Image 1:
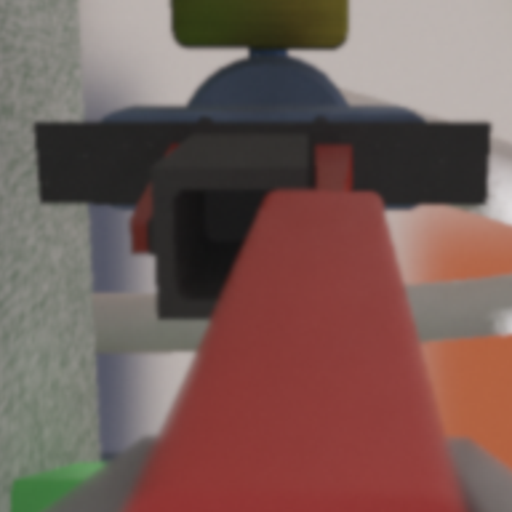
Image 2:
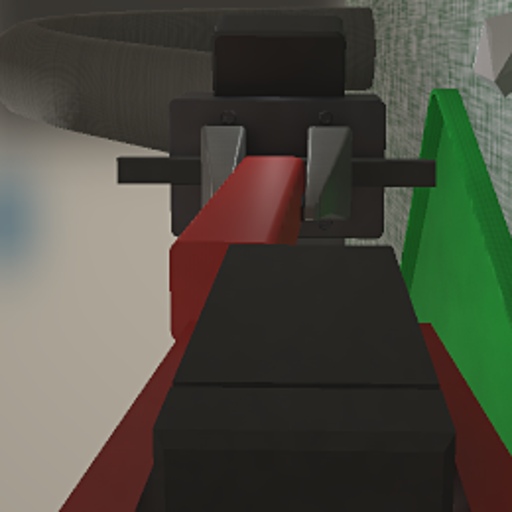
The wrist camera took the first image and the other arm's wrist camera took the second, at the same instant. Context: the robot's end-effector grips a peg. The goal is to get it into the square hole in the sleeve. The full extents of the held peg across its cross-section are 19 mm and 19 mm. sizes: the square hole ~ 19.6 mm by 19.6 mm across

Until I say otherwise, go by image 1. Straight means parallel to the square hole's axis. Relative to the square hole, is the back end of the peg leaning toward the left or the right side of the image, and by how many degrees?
Toward the left side, 1.8 degrees
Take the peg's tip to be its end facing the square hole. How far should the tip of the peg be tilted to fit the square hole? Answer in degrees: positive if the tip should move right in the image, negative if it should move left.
-1.8°
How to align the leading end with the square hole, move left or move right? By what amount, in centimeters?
Left, 1.58 cm
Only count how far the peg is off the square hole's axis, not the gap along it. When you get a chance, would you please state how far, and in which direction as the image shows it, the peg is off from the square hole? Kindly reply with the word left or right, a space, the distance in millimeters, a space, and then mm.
right 15.8 mm
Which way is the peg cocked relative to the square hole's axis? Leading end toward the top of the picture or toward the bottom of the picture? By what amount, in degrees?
Up, 0.5°
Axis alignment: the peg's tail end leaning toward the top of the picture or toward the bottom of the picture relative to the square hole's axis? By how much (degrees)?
Down, 0.5°
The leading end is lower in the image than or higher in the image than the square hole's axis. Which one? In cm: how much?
Higher, 0.15 cm
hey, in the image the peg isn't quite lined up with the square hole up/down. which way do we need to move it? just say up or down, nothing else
down
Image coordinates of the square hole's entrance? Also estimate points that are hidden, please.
(230, 245)
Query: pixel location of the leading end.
(322, 249)
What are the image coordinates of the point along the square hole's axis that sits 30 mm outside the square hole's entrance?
(213, 289)
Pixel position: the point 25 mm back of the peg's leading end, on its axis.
(319, 290)
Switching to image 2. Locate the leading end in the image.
(222, 293)
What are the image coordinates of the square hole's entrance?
(310, 322)
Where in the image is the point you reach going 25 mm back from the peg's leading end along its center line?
(240, 255)
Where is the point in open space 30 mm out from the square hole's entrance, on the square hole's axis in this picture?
(311, 268)
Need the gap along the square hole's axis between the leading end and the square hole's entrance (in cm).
1.00 cm
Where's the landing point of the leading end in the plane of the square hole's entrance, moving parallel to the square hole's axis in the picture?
(215, 312)
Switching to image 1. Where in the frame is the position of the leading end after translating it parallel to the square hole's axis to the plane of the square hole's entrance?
(321, 237)
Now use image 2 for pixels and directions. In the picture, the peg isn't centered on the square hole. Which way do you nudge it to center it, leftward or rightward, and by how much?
Rightward, 15.8 mm
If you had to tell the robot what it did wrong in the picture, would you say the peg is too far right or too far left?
I'd say it's too far left.
